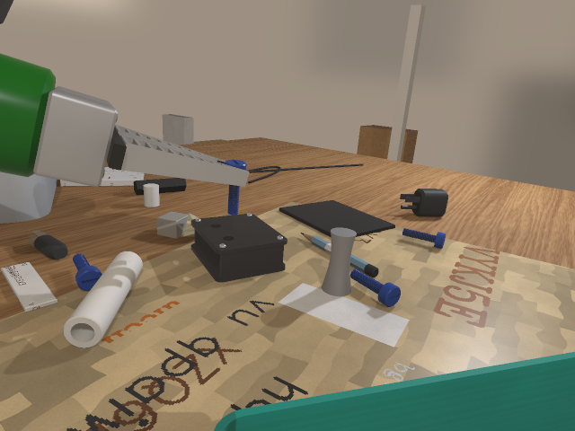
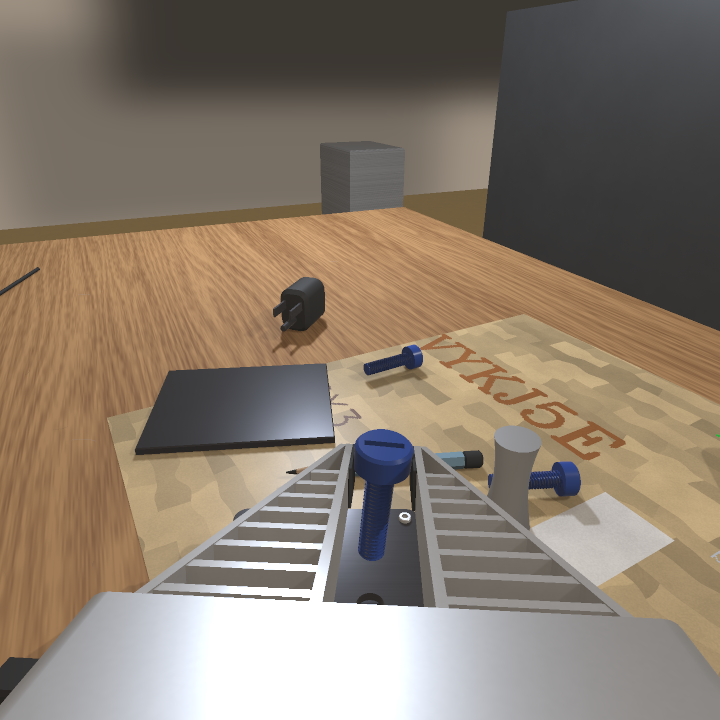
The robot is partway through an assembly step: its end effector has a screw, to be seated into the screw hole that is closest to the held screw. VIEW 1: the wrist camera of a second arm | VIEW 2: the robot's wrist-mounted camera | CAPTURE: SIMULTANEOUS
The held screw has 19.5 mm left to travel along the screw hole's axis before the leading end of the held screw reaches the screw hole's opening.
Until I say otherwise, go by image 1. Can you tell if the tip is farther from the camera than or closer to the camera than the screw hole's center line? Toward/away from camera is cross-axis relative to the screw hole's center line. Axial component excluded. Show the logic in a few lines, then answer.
Image 1: tip at (232, 213), screw hole at (228, 238)
Image 2: tip at (371, 551), screw hole at (370, 604)
Let g be the gap along the axis, d the offset away from image 1's camera, and s the offset to the right in image 1
s ≈ 2.6 mm
In image 1 it looks 18.4 mm out along the axis: 0.93 g + 0.38 d = 18.4
In image 2 it looks 0.0 mm across the axis (right is positive): -0.94 d + 0.35 s = 0.0
Solving: g = 19.4 mm, d = 1.0 mm
=> farther
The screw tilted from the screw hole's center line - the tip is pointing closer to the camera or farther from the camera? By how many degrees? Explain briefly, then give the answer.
If it were straight, the screw would be seen about 72° from end-on
It's seen about 67° from end-on
Its top leans 72 - 67 = 5° closer to the camera, so its tip points farther from the camera
=> farther, 5°
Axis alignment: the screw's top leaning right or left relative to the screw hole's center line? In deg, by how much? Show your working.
Tip at (232, 213)
30 mm back along its center line: (235, 173)
If it were straight, that would be at (234, 172)
The difference has a component of 1.0 px right
At about 1.44 px/mm, that's 1.0 / 1.44 = 0.7 mm
Its top leans asin(0.7 / 30) = 1° that way, so its tip points left
=> right, 1°
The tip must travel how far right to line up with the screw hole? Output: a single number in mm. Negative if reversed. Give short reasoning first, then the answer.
Tip at (232, 213), screw hole at (228, 238)
Gap along the axis ≈ 19.5 mm
Pushed straight in, it lands at (232, 237)
Its miss has a component of 3.5 px right
Scale that way ≈ 1.36 px/mm
Offset = 3.5 / 1.36 = 2.6 mm
=> -2.6
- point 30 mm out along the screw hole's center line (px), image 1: (229, 199)
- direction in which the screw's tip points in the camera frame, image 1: [-0.11, 0.92, 0.38]
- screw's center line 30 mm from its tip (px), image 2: (381, 469)
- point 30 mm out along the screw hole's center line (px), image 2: (371, 531)
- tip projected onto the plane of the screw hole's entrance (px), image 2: (370, 597)
